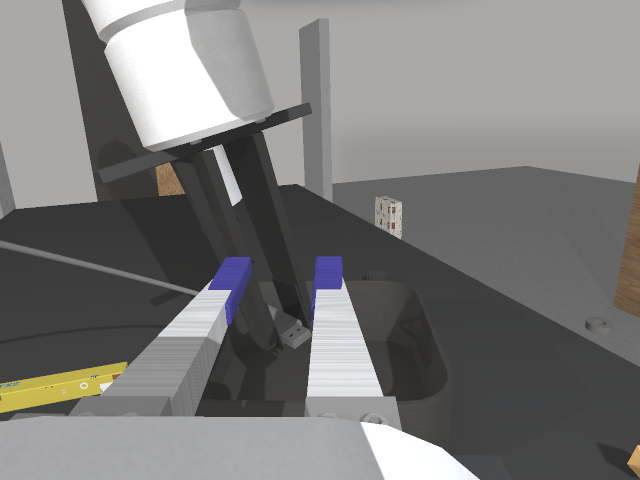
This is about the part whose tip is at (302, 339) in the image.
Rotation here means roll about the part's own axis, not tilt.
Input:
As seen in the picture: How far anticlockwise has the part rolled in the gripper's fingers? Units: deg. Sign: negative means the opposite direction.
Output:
5
